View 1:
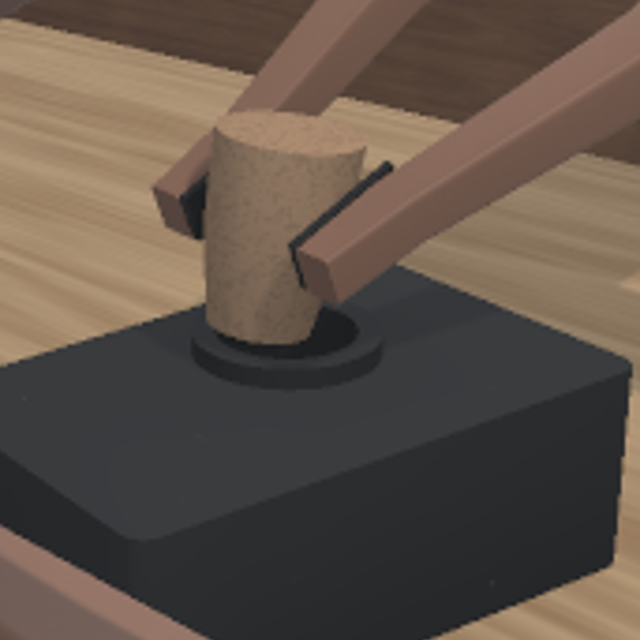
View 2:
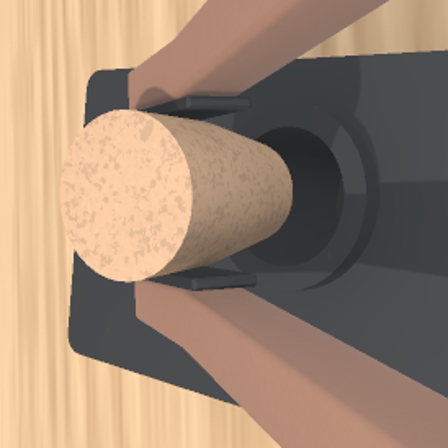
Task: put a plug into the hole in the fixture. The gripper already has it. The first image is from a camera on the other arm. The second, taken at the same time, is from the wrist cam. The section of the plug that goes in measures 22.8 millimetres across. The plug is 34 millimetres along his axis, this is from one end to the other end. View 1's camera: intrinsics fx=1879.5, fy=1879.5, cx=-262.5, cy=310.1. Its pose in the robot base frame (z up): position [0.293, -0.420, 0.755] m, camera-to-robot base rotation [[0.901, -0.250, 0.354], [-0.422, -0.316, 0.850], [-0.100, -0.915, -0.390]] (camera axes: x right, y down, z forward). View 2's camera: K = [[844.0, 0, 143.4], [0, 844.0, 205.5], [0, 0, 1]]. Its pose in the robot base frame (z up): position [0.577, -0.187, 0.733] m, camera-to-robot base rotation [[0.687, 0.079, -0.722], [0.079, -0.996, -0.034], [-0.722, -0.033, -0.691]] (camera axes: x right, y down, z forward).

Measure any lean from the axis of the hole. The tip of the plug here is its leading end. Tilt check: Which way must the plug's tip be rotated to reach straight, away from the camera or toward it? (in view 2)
The tip must be rotated 8.2° toward the camera.
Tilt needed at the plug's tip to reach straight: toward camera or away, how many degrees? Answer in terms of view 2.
Toward, 8.2°
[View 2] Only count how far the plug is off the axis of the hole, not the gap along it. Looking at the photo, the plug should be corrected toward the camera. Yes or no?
Yes
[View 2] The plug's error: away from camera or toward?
Away from the camera.
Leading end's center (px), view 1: [257, 323]
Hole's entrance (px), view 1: [285, 329]
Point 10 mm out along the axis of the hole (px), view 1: [286, 275]
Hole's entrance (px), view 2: [283, 196]
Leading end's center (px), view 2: [247, 191]
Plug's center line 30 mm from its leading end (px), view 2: [139, 195]
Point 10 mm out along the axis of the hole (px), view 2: [245, 194]
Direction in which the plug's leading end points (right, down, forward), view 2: [0.62, -0.03, 0.78]
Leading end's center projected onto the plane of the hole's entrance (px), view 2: [257, 192]
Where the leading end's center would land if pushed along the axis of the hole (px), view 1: [257, 337]
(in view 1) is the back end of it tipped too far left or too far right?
right
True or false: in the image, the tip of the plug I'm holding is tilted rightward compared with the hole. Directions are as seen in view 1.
False
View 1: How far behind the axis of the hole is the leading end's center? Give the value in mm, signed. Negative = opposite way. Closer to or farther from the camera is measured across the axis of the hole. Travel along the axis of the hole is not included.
-3
